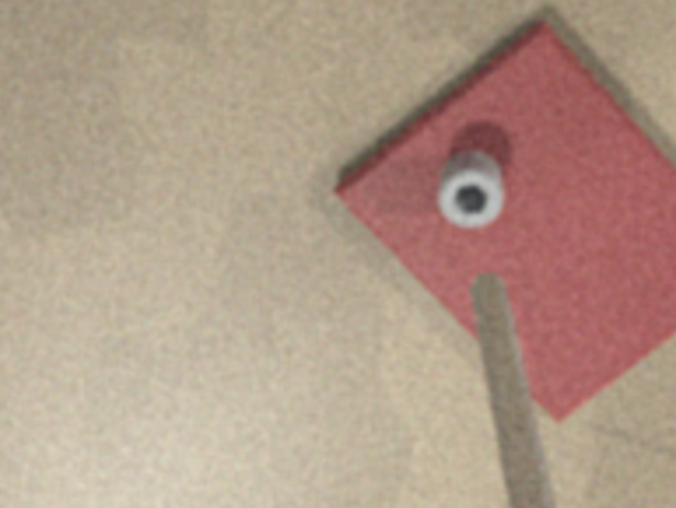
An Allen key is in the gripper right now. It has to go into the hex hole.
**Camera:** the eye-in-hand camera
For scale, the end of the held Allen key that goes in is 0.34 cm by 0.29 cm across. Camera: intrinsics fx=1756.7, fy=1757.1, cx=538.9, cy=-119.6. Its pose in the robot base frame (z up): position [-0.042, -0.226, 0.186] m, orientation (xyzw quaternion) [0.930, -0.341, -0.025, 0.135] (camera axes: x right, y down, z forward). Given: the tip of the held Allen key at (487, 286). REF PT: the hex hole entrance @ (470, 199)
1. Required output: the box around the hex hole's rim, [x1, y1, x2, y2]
[453, 183, 488, 215]
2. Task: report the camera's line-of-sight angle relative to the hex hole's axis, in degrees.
26°
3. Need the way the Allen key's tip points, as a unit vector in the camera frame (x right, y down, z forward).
[-0.12, -0.20, 0.97]
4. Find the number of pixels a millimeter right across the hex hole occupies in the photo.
9.1
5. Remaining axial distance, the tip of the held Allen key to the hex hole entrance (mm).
33 mm
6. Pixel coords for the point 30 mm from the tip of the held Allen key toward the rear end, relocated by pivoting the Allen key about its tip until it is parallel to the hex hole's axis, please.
(494, 483)
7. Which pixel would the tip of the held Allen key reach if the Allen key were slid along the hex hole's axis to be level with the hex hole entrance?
(482, 136)
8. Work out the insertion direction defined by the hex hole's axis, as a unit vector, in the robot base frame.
[0.00, 0.00, -1.00]
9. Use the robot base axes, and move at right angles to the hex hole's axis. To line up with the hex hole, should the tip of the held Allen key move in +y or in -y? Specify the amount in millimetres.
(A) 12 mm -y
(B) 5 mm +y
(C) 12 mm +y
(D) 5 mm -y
D
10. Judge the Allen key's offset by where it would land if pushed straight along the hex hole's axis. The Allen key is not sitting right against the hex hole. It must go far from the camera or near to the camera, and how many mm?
Far from the camera, by 7 mm.
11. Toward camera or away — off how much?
7 mm toward the camera.
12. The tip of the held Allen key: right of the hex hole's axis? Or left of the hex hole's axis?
right
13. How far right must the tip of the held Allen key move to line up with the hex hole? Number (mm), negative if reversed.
-1
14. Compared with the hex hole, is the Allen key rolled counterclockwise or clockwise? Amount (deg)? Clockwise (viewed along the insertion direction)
Can't tell exactly from this view: somewhere between 14° clockwise and 16° counterclockwise. A closer look or another angle would help.
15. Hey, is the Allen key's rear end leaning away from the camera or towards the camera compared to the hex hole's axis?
towards
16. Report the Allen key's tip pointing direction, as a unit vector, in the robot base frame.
[-0.10, 0.00, -1.00]
